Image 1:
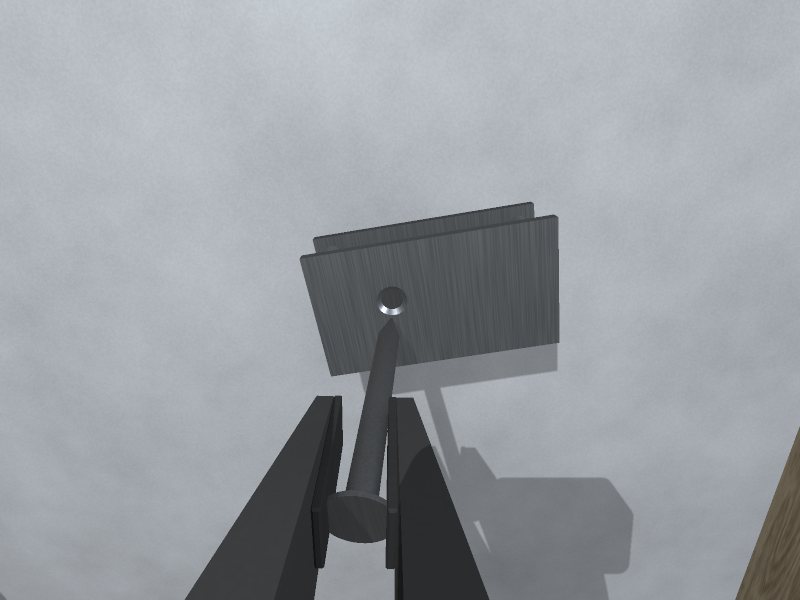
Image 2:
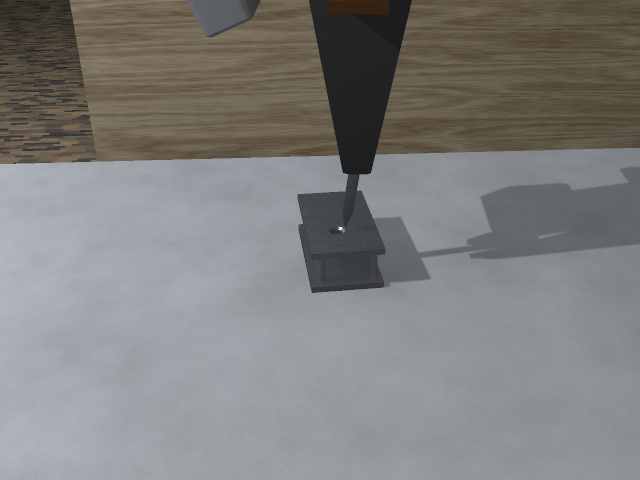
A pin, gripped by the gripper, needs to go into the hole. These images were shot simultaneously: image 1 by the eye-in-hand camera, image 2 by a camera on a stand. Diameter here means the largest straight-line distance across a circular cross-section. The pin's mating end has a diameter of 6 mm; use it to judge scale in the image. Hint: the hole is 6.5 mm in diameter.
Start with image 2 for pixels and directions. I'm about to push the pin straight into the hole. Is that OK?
No. Tilt the pin's tail end 7 degrees left and 5 degrees away from the camera, pivoting on its tip. Move the pin 4.6 mm left. Then guide it straight in.
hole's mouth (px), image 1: (392, 301)
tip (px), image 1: (391, 319)
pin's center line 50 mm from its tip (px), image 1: (367, 464)
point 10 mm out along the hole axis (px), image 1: (392, 315)
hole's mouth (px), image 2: (336, 230)
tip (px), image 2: (345, 226)
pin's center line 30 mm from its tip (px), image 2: (353, 179)
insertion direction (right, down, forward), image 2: [0.01, 0.87, 0.49]
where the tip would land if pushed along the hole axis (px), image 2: (345, 230)
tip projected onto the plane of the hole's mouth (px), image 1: (391, 315)
